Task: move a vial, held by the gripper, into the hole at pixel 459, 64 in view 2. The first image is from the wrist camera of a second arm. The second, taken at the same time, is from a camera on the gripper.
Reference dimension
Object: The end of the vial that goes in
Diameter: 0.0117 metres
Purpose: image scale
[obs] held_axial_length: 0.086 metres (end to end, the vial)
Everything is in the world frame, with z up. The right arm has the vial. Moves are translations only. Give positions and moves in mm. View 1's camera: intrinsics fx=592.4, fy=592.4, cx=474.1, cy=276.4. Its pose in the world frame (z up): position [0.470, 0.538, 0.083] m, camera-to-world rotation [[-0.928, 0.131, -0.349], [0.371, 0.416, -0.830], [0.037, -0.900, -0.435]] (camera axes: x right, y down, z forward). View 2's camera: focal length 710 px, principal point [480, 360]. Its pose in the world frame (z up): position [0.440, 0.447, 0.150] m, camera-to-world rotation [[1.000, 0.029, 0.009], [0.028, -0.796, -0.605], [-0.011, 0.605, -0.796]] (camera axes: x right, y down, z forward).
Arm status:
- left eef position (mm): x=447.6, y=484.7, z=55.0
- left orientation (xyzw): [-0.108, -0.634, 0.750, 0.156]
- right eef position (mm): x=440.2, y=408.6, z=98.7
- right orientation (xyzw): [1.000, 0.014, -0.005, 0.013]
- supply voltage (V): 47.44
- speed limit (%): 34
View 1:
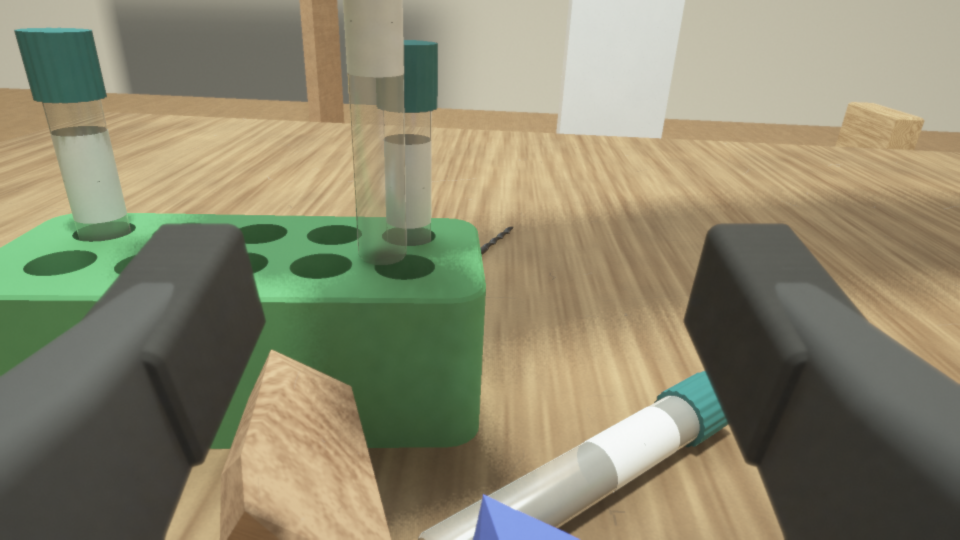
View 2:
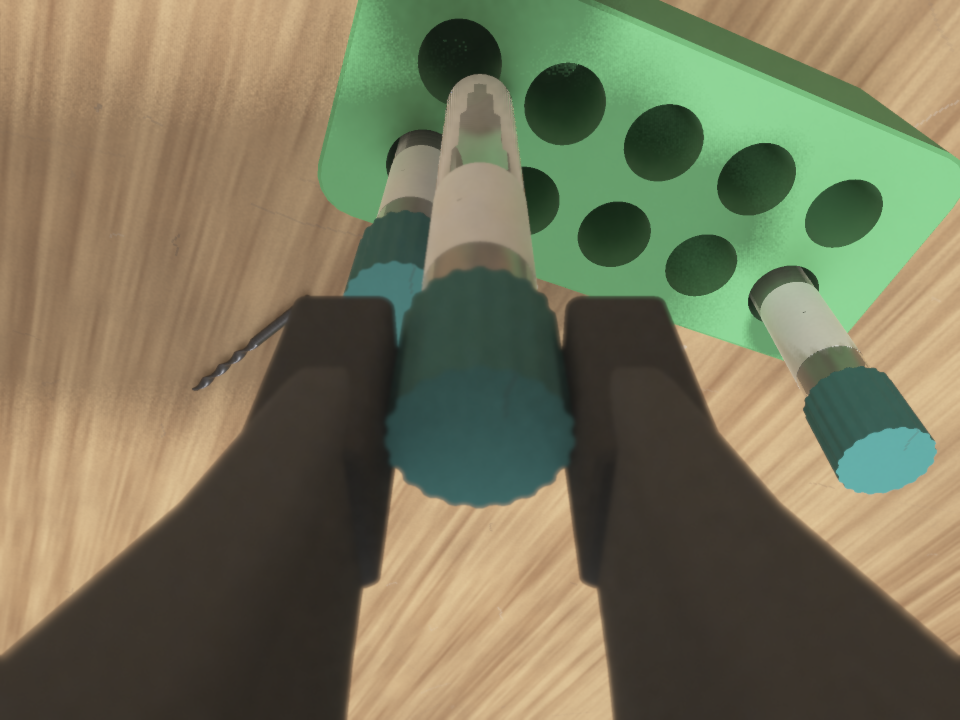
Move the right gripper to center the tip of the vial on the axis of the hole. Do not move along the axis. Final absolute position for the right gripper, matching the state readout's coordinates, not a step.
x=436.6, y=415.7, z=98.7
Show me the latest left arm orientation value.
[-0.108, -0.634, 0.750, 0.156]
